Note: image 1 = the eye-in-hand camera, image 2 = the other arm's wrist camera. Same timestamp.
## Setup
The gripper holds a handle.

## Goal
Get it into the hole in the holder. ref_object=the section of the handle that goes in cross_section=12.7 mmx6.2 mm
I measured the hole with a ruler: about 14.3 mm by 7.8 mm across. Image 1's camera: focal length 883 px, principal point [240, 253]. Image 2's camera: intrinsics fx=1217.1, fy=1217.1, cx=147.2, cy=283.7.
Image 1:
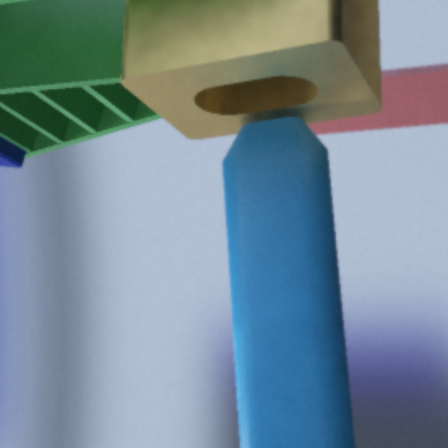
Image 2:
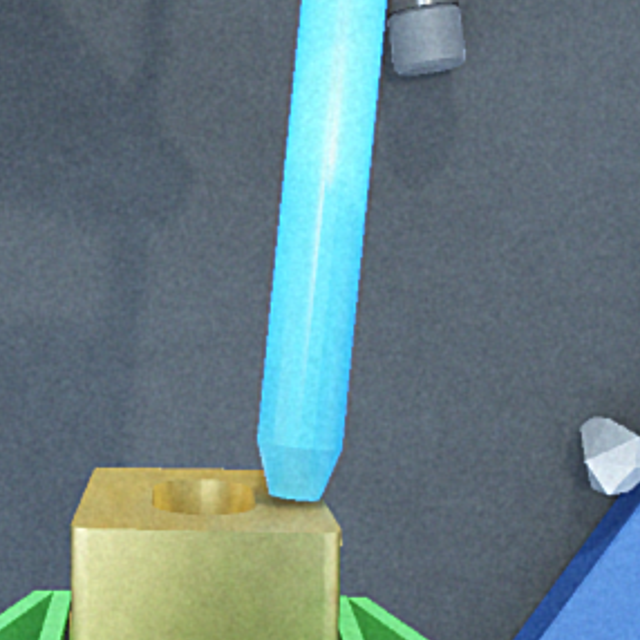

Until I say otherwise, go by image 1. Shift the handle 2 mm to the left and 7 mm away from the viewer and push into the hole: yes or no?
No. That move goes the wrong way. Tilt the handle's rear end 5 deg to the left and 4 deg toward the viewer, pivoting on its leading end. Turn it 7 deg anticlockwise, as seen from its rear end. Move the handle 2 mm to the left and 7 mm toward the viewer. Then push it straight in.

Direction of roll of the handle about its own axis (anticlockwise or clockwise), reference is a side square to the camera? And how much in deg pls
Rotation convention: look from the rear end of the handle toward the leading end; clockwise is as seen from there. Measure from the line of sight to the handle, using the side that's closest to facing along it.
Anticlockwise, 12 deg
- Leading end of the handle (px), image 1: [272, 124]
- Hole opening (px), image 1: [255, 96]
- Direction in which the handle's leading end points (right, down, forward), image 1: [-0.07, -0.98, 0.20]
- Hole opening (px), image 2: [202, 495]
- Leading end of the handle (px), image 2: [295, 493]
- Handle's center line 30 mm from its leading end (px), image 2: [334, 104]
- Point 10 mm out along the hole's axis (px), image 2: [204, 366]
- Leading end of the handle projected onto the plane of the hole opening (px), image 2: [294, 499]
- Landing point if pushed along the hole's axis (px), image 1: [272, 121]

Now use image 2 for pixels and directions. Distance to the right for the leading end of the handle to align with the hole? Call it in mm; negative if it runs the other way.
-7

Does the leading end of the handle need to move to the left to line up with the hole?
Yes
